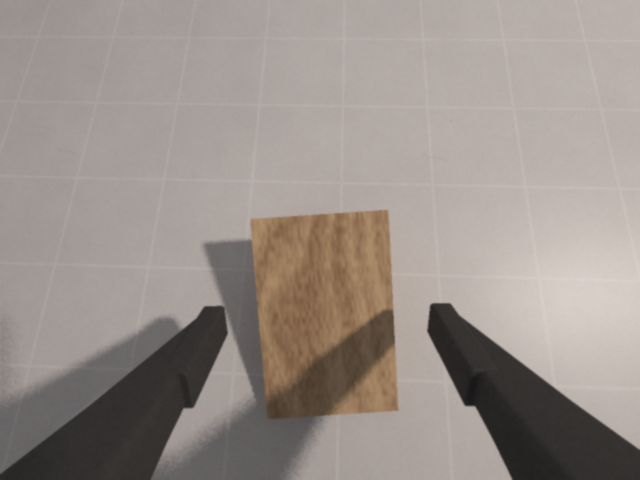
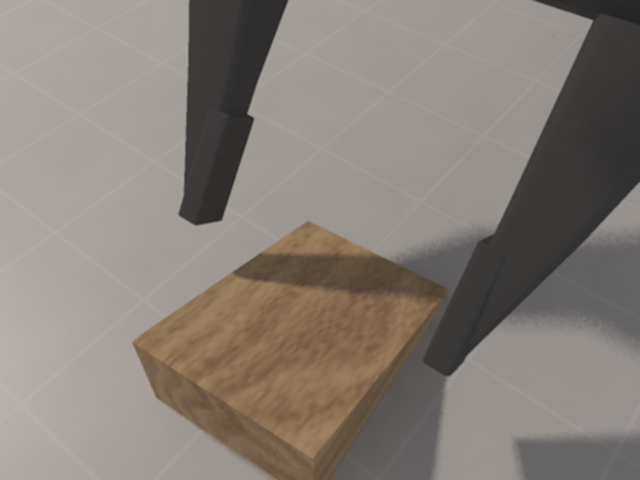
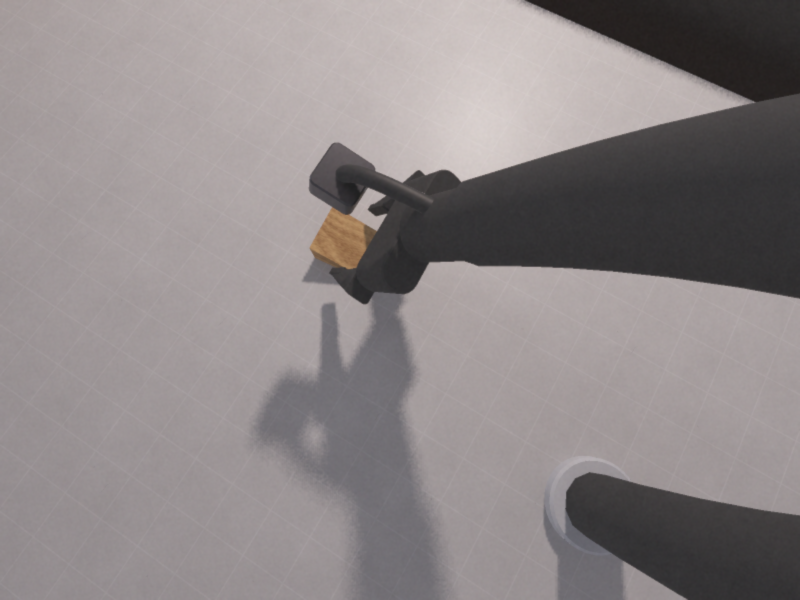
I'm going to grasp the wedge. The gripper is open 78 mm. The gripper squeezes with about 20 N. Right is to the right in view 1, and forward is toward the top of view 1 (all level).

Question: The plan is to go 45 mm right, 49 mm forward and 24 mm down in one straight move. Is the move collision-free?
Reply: No.
